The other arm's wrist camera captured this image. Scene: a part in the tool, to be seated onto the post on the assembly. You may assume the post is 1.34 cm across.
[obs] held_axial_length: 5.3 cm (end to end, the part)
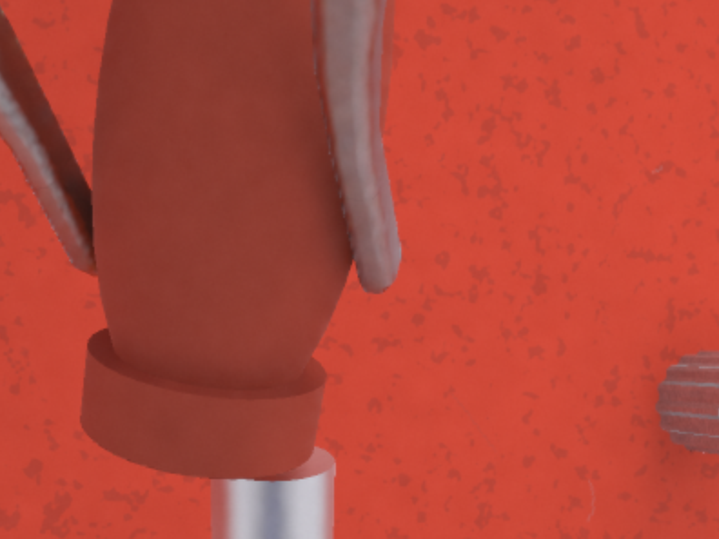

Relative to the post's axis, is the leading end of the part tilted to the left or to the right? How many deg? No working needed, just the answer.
8.5° left
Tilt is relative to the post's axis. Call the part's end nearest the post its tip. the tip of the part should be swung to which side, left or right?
right
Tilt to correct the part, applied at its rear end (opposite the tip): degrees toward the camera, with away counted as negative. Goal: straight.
-3.3°
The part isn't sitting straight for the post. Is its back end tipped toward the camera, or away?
Toward
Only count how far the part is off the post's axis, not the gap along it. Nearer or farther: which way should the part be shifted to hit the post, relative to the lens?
Farther
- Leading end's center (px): (197, 432)
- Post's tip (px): (272, 460)
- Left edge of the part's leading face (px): (80, 417)
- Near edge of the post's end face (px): (274, 481)
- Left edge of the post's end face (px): (209, 460)
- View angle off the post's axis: 71.1°
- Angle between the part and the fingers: 41.9°
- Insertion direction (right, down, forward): [0.00, 0.95, 0.32]
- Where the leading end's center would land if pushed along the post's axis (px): (198, 473)
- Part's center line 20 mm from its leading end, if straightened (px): (193, 236)
